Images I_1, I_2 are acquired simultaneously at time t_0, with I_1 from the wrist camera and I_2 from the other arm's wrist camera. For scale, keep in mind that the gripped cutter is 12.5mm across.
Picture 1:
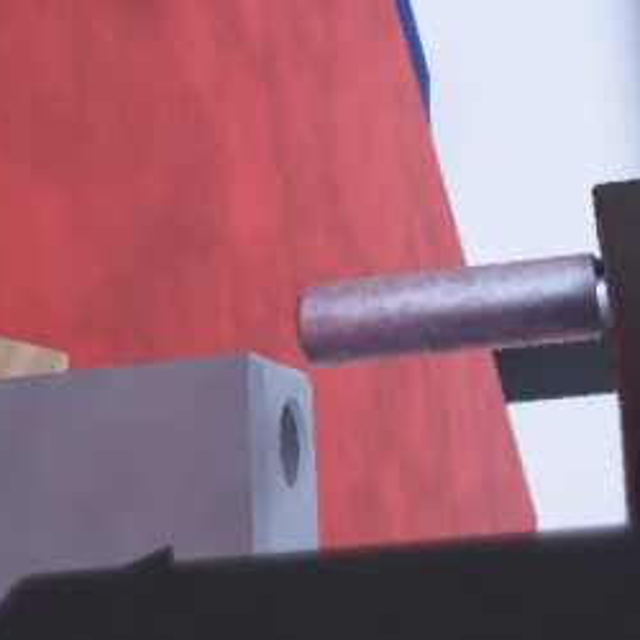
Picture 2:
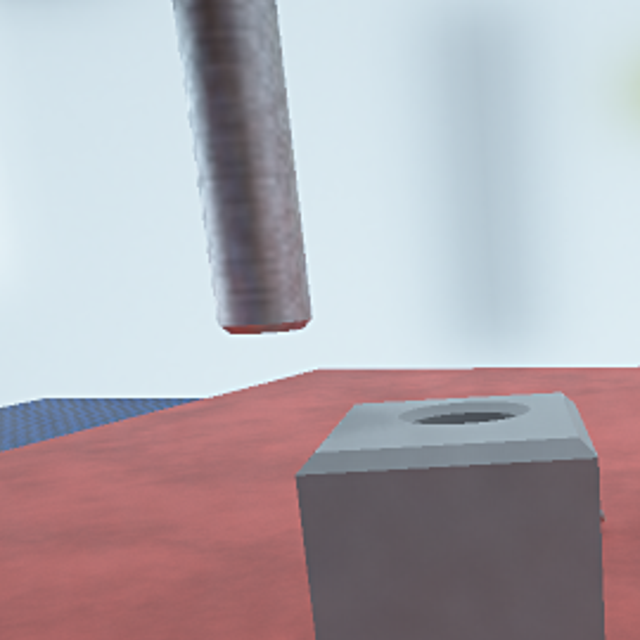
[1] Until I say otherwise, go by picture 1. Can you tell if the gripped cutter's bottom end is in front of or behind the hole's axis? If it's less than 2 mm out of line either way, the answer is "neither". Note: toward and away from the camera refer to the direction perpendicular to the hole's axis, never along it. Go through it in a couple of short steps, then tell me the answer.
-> Picture 1: leading end at x=304, y=327, hole at x=294, y=445
Picture 2: leading end at x=266, y=330, hole at x=464, y=412
Let g be the gap along the axis, d the offset away from picture 1's camera, and s the offset downward in picture 1
s ≈ -18.4 mm
In picture 1 it looks 2.5 mm out along the axis: 0.96 g + 0.28 d + 0.01 s = 2.5
In picture 2 it looks -26.0 mm across the axis (right is positive): 1.0 d + 0.07 s = -26.0
Solving: g = 10.0 mm, d = -24.7 mm
Answer: In front
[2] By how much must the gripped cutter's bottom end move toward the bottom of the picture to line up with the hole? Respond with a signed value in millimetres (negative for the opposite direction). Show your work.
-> Leading end at x=304, y=327, hole at x=294, y=445
Gap along the axis ≈ 10.2 mm
Pushed straight in, it lands at x=239, y=334
Its miss has a component of 115.9 px toward the top of the picture
Scale that way ≈ 6.28 px/mm
Offset = 115.9 / 6.28 = 18.5 mm
Answer: 18.5
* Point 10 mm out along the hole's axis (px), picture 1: x=351, y=439
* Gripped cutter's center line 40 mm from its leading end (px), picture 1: x=570, y=297
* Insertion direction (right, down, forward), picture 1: [-0.99, 0.12, 0.11]
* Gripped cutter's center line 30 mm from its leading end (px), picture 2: x=236, y=90
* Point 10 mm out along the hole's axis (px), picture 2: x=458, y=331
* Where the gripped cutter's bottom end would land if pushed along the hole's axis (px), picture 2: x=276, y=404
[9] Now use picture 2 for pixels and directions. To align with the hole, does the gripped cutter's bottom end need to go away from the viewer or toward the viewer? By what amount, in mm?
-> Toward, 19.0 mm
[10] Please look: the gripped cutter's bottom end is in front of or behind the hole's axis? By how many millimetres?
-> Behind, 19.0 mm
